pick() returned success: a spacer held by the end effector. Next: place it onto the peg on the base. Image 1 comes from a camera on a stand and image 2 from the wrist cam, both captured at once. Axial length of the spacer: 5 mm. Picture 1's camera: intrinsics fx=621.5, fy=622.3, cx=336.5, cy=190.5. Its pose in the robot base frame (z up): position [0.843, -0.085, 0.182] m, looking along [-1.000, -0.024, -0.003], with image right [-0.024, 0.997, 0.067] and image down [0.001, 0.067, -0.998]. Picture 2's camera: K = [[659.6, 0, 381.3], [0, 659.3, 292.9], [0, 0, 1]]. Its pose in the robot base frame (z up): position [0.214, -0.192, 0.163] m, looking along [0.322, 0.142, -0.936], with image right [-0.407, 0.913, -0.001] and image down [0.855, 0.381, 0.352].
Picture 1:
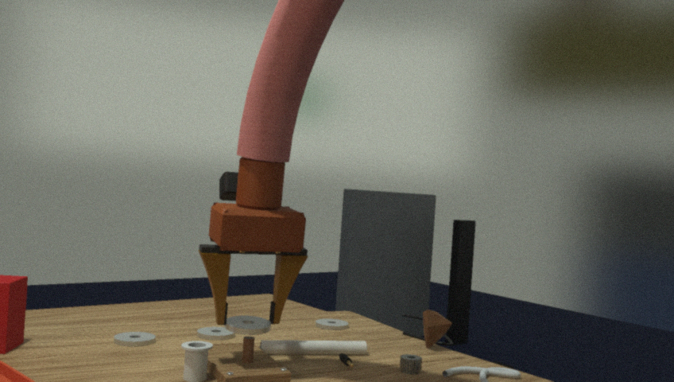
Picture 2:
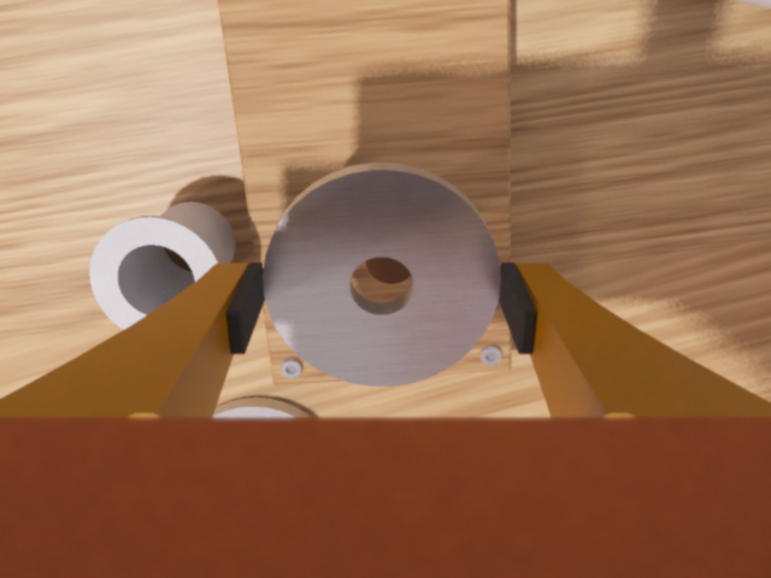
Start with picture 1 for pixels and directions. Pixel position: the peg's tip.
(249, 337)

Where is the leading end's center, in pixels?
(247, 327)

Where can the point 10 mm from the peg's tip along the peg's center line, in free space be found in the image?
(249, 327)

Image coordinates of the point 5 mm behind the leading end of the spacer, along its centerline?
(248, 322)

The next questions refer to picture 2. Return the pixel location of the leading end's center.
(381, 274)

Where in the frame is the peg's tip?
(391, 259)

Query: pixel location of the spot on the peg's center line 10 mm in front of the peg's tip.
(392, 275)

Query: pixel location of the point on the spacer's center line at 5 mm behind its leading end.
(381, 285)

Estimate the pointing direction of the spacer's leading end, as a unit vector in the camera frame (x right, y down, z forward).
[0.00, -0.42, 0.91]

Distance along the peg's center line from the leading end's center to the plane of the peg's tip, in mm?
10 mm

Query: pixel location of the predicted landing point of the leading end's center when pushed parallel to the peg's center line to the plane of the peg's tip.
(381, 259)

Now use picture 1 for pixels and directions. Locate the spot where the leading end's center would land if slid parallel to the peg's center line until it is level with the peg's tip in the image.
(247, 337)

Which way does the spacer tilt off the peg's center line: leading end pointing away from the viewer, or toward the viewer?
Away

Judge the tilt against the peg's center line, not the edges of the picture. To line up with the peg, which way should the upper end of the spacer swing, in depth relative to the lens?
Away from the lens

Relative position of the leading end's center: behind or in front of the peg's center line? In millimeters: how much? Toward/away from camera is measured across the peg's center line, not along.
In front, 1 mm
